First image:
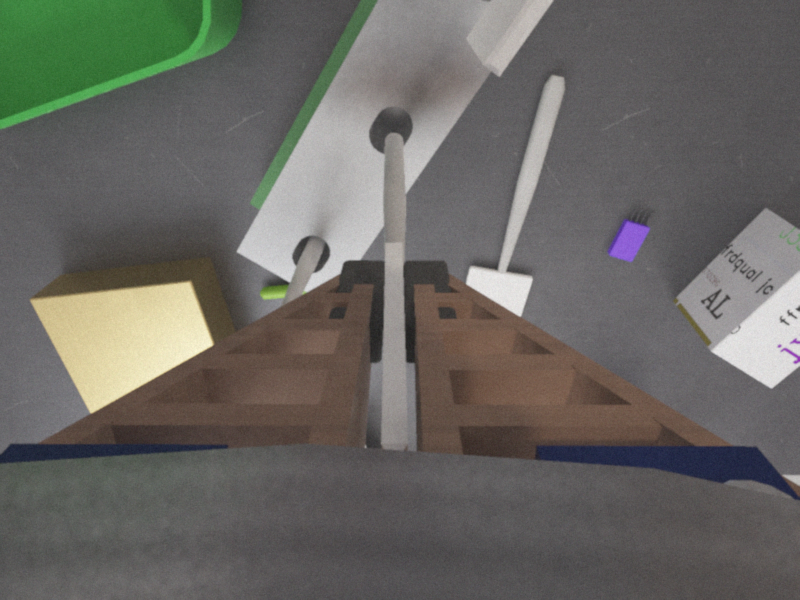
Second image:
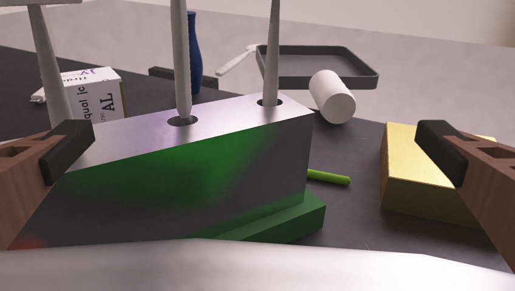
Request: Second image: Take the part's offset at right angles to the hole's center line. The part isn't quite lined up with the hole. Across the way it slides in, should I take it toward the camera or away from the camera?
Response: toward
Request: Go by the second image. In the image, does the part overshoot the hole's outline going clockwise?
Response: No.
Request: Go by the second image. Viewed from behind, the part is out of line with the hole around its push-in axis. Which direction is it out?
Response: Counterclockwise
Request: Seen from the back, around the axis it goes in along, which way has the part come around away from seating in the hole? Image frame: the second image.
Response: Counterclockwise
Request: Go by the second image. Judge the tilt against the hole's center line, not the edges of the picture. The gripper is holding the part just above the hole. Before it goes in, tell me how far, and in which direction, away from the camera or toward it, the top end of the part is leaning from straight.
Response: 6 degrees, away from the camera
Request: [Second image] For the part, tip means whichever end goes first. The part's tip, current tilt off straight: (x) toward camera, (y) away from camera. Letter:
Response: x
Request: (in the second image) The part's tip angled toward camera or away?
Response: toward
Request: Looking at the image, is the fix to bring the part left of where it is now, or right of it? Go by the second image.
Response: The fix is to bring it left.
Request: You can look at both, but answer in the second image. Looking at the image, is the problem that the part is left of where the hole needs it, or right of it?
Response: It's right of it.
